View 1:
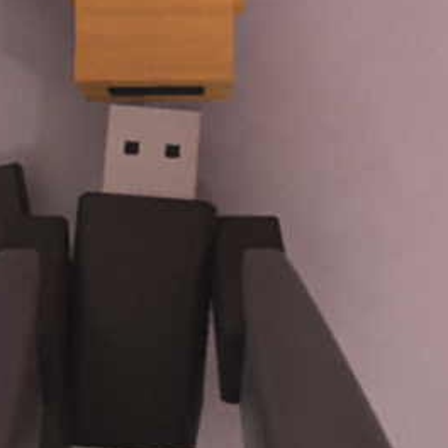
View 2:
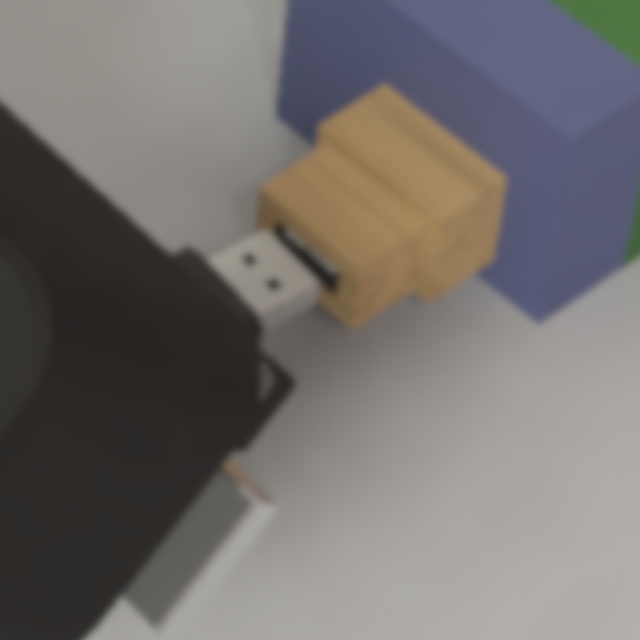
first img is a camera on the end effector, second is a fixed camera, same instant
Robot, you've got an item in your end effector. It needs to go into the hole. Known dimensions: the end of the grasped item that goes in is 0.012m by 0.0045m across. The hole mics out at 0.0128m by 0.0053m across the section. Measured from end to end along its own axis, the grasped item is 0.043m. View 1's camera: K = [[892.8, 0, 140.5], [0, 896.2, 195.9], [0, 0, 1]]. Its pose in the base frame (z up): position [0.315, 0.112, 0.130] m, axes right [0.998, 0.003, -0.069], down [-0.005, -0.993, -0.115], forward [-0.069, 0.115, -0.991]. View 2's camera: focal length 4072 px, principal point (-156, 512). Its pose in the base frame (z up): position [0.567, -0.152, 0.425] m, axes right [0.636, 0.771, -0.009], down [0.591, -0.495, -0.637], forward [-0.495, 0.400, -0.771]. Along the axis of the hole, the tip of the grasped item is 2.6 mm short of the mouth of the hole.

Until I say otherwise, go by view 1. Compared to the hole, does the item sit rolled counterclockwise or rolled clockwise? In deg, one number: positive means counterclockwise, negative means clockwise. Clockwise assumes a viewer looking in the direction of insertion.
-4

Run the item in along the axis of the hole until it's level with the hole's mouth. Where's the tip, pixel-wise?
(155, 90)

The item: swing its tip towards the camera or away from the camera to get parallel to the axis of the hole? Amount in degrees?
Towards, 1 degree

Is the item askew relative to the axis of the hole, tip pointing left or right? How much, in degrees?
Right, 5 degrees

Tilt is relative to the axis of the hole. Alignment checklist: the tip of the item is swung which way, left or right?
right

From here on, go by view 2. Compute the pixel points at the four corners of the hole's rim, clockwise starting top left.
(275, 219), (340, 271), (336, 297), (272, 245)

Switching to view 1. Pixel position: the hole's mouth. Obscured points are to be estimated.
(156, 91)

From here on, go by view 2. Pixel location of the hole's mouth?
(306, 258)

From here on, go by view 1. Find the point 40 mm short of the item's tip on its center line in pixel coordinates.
(129, 419)

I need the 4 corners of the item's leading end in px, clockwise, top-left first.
(109, 102), (201, 110), (199, 117), (110, 110)

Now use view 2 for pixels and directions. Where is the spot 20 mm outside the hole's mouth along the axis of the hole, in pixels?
(199, 327)

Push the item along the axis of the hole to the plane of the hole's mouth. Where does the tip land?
(305, 256)

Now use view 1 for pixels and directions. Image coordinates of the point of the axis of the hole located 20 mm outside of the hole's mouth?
(156, 242)

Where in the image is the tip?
(155, 110)

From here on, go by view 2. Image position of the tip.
(291, 265)
